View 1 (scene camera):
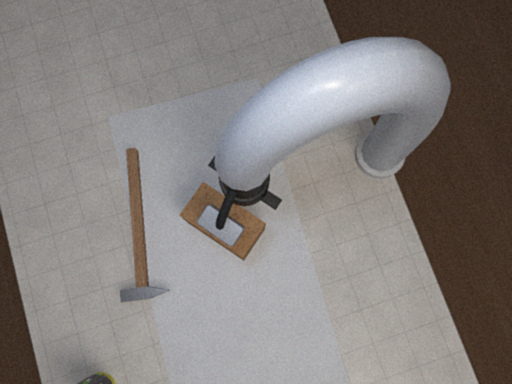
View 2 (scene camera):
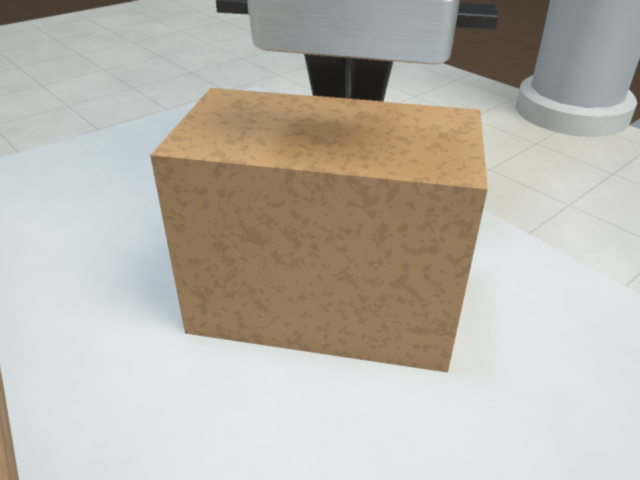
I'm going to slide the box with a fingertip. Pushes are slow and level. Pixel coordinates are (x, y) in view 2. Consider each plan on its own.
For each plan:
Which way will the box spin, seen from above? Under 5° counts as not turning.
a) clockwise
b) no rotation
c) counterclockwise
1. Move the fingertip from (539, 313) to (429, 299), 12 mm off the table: b
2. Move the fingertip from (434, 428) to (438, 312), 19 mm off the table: c
